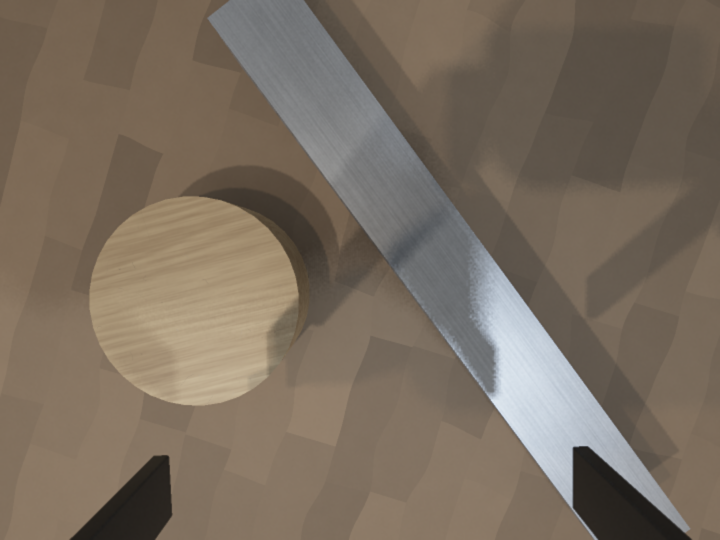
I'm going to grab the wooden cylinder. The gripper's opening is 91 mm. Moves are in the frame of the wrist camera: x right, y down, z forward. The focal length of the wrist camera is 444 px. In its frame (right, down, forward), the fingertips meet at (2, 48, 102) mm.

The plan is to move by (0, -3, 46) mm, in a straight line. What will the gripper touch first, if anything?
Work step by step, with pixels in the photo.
Path of the gripper's tip: (370, 479) to (368, 407)
Height above the table: 71 mm to 25 mm
After 41 mm, a finger hits the steel bar at (513, 429).
Answer: The steel bar

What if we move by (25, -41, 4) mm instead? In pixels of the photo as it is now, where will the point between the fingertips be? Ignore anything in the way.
(474, 297)

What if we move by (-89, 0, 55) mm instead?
(115, 405)

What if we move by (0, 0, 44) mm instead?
(367, 416)

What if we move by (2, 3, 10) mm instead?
(376, 473)

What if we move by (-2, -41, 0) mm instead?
(362, 299)
